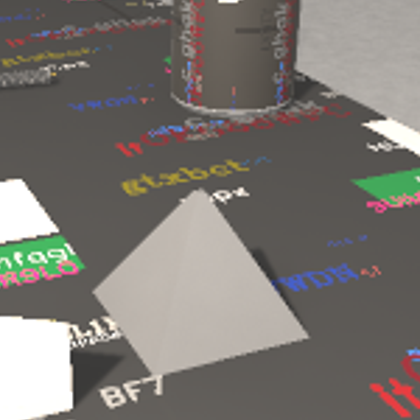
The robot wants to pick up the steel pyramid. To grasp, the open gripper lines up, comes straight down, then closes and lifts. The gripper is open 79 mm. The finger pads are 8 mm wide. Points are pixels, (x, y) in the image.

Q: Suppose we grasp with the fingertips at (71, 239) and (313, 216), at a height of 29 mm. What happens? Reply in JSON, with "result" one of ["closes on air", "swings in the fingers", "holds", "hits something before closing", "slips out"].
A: {"result": "slips out"}
